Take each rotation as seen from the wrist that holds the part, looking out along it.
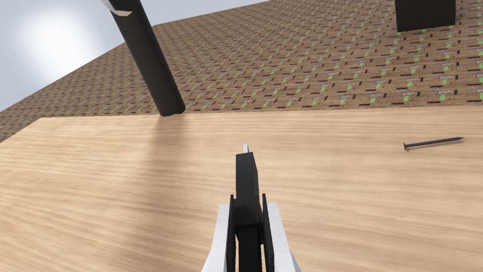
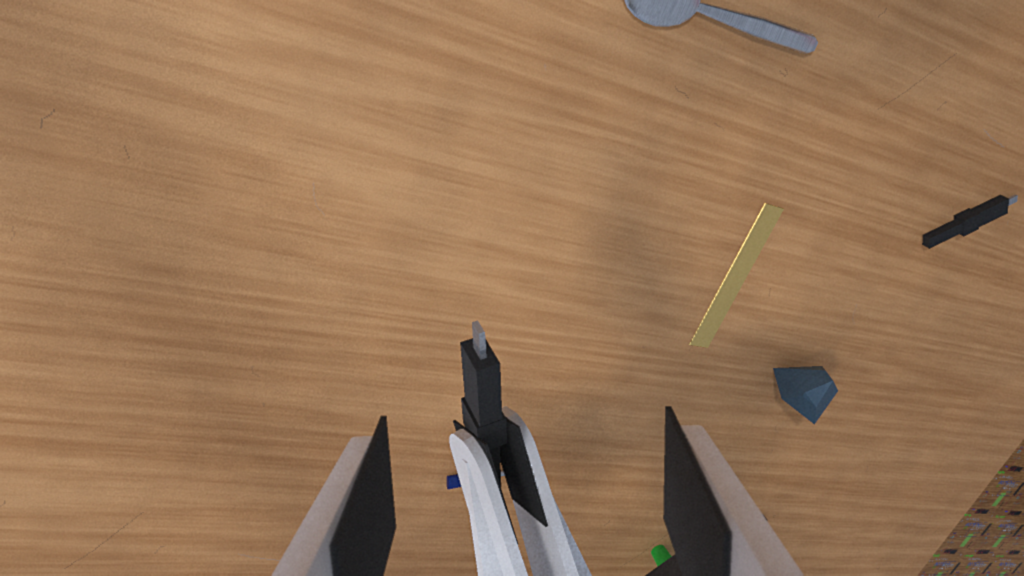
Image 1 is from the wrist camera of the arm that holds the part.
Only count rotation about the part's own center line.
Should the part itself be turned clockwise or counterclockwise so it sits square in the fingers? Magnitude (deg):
Clockwise, 10 degrees
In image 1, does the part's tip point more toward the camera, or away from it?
Away
